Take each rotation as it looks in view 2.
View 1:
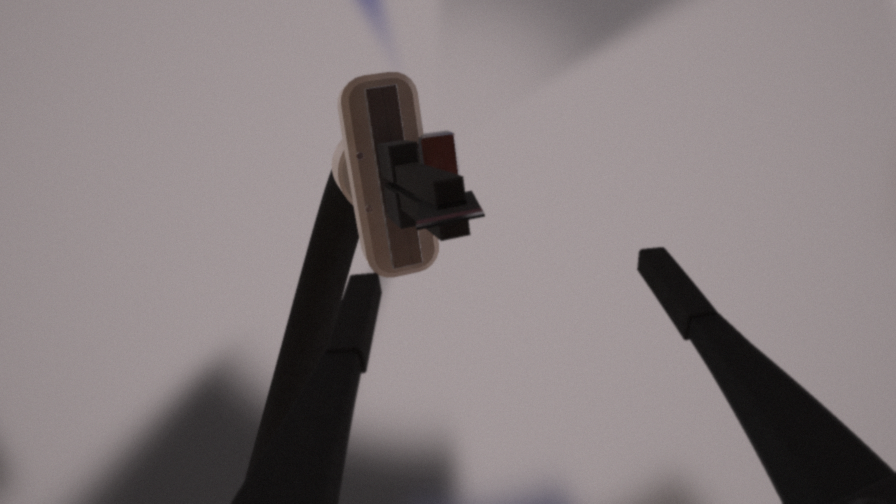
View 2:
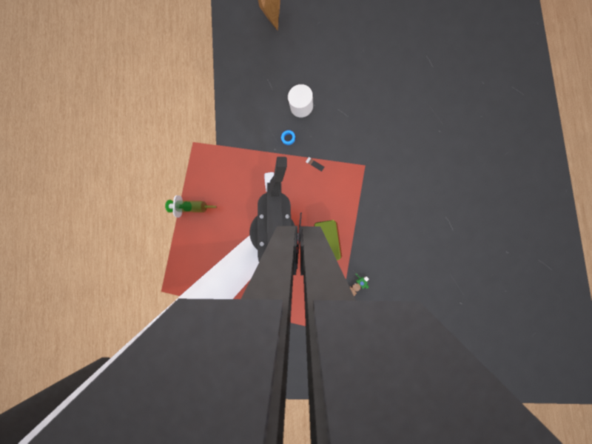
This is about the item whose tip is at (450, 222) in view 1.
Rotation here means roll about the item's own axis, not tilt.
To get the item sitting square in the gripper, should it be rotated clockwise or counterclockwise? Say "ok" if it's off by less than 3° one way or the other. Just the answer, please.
counterclockwise

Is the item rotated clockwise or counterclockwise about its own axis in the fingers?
clockwise
